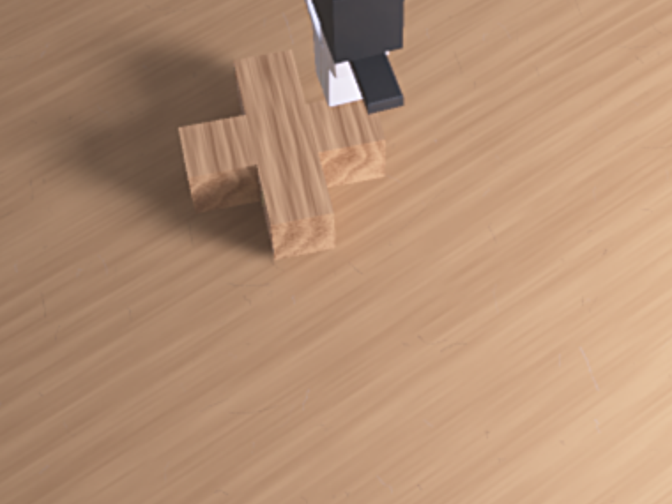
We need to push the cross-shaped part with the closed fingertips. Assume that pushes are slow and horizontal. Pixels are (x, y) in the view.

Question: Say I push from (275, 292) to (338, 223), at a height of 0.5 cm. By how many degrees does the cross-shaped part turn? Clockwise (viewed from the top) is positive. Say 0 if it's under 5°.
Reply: -23
